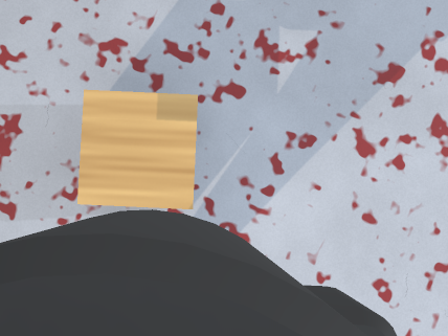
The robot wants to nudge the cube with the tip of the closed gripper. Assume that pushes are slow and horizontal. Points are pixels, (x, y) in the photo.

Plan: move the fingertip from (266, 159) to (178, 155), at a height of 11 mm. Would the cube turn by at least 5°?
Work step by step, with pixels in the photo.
In the photo, it goes mostly left.
The center of mass is at (141, 152).
The push's line passes through the center of mass.
Pushing left, through the center of mass, slides it with almost no turn.
Answer: No.
